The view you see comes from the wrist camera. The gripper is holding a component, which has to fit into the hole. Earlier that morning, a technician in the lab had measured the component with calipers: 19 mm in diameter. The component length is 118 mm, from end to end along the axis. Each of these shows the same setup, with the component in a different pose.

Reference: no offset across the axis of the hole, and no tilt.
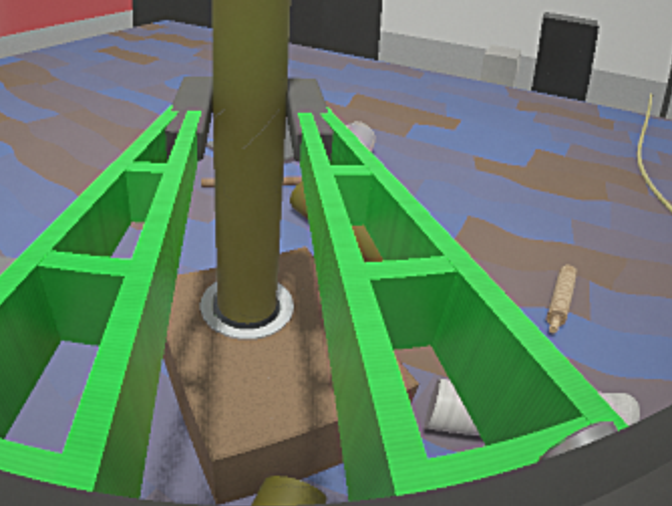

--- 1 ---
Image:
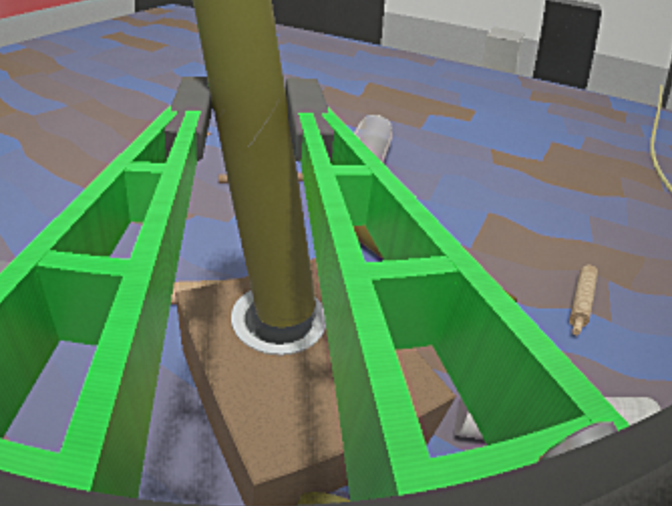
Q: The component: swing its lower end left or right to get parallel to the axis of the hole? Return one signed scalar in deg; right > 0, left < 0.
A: -11
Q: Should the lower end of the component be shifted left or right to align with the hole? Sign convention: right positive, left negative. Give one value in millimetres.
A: -1.8
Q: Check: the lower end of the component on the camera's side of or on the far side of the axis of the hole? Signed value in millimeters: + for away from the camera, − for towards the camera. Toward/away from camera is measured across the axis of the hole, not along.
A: 2.5
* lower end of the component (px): (285, 306)
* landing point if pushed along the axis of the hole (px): (285, 311)

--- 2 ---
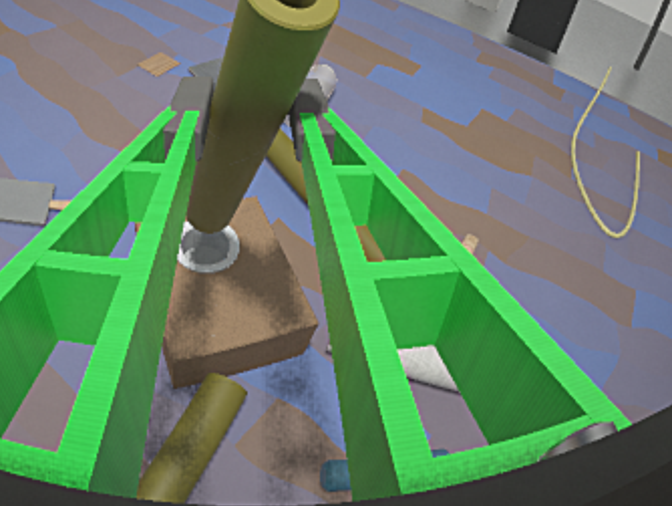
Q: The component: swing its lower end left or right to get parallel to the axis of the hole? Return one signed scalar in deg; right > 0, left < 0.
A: 6
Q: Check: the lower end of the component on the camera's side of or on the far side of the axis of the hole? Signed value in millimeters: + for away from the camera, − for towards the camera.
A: -6.1
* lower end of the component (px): (208, 210)
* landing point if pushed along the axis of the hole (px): (205, 255)

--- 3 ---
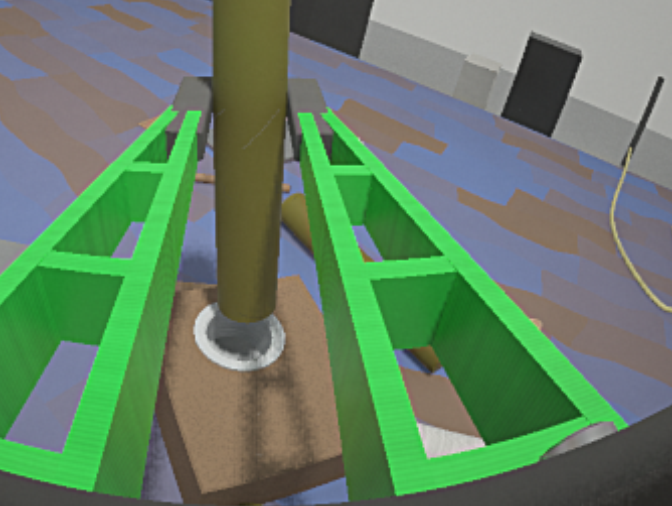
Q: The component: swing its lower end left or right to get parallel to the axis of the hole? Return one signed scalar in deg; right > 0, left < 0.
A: -10
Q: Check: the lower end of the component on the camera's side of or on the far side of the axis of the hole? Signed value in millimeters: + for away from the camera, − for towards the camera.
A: 5.8
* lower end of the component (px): (246, 302)
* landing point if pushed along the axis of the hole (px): (241, 319)
